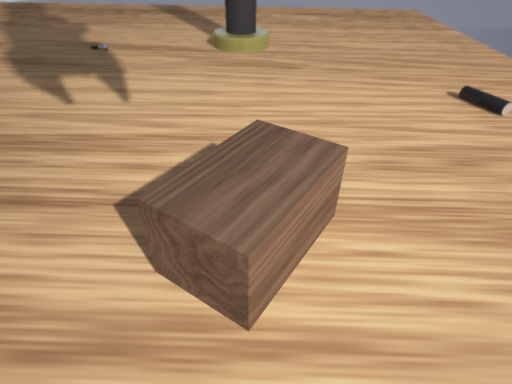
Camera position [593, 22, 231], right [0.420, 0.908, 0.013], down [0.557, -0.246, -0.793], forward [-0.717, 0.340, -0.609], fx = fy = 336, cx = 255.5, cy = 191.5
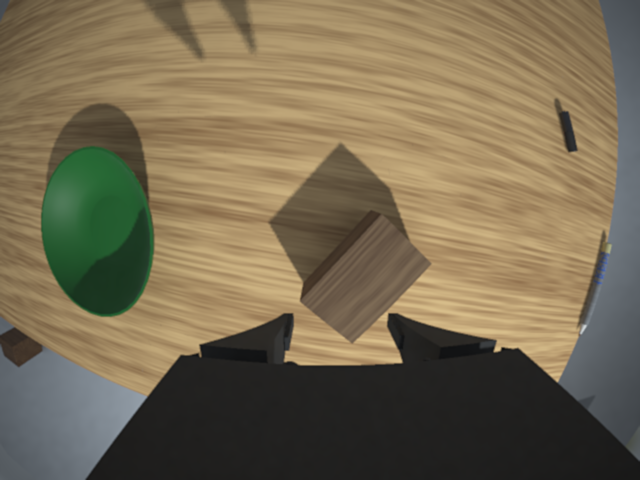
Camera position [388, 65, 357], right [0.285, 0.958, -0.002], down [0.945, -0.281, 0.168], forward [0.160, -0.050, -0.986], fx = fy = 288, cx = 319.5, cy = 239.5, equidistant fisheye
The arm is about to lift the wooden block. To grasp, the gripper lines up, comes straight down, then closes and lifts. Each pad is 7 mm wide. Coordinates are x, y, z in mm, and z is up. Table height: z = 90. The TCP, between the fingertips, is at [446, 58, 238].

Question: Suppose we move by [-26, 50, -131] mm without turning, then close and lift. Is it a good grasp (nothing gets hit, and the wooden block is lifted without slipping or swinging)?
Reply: No

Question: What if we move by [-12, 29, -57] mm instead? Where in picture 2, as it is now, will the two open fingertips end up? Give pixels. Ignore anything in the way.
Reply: [340, 252] and [406, 252]

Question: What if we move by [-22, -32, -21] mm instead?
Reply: [228, 279] and [309, 281]

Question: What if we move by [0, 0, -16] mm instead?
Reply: [296, 305] and [380, 305]

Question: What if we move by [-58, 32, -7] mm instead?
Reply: [324, 173] and [419, 177]
